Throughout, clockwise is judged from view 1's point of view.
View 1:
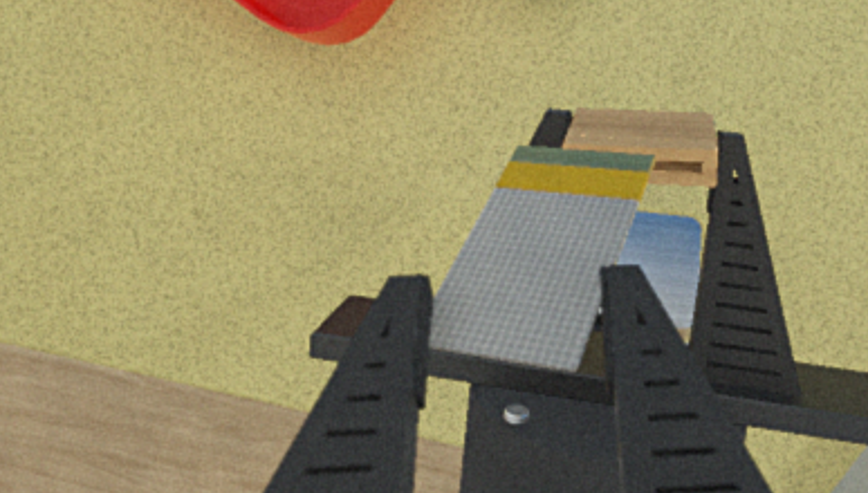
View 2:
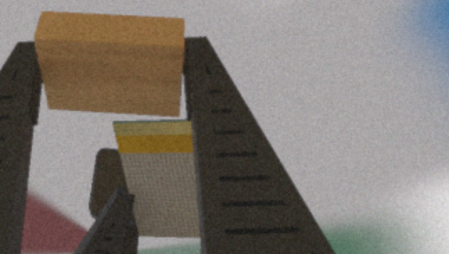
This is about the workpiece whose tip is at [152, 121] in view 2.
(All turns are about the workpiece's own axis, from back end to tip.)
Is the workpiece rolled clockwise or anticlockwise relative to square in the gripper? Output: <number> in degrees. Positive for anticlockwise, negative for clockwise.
+10
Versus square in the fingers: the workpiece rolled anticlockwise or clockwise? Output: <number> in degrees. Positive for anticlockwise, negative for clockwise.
+10
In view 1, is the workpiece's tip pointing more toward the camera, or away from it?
Away
